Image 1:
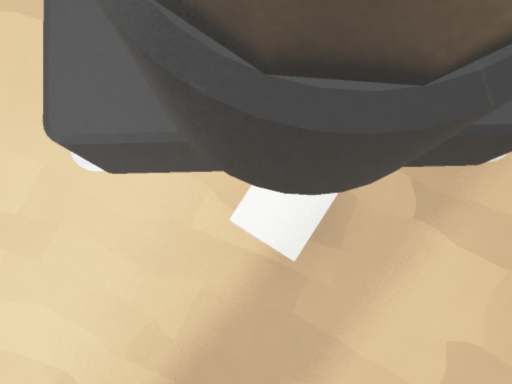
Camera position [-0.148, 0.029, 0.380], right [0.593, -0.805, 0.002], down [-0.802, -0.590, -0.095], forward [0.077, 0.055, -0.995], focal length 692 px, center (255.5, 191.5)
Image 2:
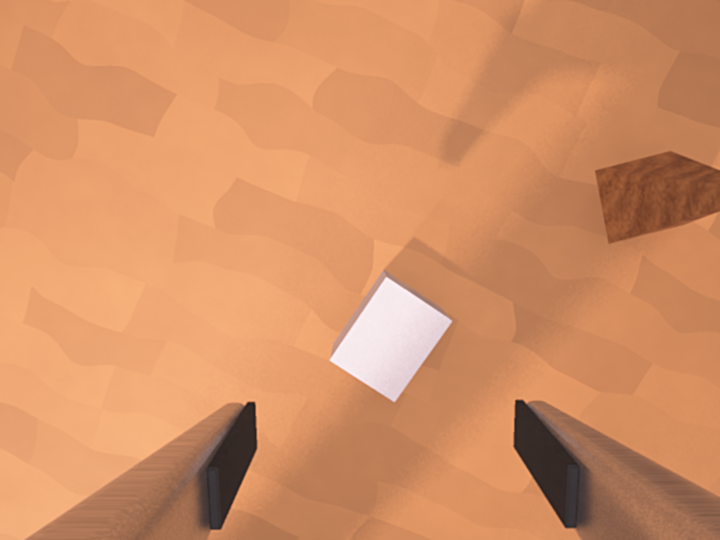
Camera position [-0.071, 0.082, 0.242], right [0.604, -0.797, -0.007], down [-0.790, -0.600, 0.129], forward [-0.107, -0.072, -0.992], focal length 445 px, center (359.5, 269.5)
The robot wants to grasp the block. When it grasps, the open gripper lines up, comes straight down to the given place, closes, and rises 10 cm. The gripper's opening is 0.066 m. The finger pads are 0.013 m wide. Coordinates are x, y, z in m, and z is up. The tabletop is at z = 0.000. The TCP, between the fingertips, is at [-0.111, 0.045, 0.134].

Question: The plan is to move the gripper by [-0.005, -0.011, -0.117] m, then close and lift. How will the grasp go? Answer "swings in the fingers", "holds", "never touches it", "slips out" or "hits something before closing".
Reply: holds
